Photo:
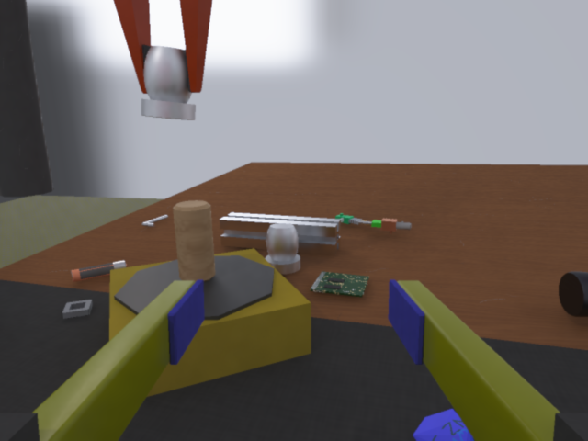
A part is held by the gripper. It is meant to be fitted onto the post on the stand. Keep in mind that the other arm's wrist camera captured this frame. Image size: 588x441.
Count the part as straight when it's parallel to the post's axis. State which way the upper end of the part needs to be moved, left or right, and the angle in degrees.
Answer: Left, 6.7 degrees

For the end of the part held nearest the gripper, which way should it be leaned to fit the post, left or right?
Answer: left

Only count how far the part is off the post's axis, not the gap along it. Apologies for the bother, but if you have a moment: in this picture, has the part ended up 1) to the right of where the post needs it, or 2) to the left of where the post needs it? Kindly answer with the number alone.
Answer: 2

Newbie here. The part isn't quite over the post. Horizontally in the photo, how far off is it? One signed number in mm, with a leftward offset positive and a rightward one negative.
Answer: +10 mm

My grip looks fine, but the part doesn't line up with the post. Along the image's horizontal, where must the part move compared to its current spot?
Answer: To the right of it.

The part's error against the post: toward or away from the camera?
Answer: Away

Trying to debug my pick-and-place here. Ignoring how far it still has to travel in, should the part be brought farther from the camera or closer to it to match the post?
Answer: Closer

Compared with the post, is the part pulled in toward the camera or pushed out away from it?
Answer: Pushed out
